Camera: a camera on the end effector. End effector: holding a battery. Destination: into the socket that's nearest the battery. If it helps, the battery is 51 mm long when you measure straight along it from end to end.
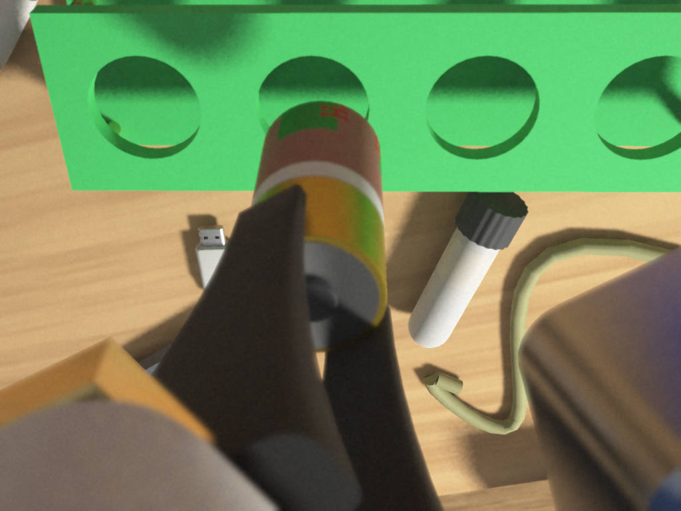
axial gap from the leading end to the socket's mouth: 26.1 mm
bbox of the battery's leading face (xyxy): [263, 100, 380, 203]
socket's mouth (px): (312, 109)
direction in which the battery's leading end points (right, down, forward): [0.02, -0.59, 0.81]
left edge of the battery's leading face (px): (263, 148)
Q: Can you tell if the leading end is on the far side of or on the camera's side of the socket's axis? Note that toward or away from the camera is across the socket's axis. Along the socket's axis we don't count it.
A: camera's side
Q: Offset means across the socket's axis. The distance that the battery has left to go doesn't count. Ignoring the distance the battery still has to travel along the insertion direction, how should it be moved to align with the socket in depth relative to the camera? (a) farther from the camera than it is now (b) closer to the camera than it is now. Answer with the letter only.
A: a
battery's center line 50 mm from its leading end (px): (310, 298)
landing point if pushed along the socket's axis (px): (325, 102)
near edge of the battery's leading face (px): (327, 100)
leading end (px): (321, 154)
